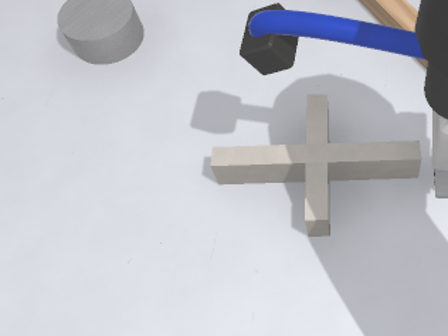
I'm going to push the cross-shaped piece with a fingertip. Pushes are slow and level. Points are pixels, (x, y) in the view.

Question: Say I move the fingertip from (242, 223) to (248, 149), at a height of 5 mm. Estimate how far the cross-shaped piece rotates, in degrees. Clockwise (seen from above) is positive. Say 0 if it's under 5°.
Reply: 28
